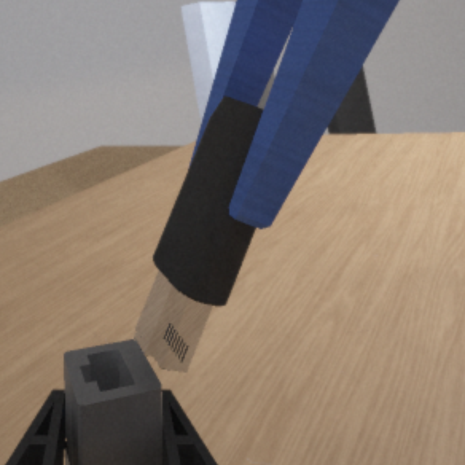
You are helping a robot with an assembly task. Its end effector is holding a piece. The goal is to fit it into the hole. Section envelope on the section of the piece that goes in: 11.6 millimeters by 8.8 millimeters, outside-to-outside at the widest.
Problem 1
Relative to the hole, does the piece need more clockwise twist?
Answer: Yes.
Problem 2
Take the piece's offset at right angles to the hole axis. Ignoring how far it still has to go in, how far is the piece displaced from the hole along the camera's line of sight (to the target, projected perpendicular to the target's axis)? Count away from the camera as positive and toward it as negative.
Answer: +2.1 mm
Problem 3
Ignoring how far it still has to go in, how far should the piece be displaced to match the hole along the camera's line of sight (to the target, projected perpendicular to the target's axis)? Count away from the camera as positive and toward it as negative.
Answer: -2.1 mm
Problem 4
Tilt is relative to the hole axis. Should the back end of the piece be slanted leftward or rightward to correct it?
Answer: It should be slanted leftward.
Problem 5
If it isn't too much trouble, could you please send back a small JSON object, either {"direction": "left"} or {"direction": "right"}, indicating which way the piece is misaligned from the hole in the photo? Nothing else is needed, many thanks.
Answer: {"direction": "right"}
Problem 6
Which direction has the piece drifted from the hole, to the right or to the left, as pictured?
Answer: It has drifted to the right.
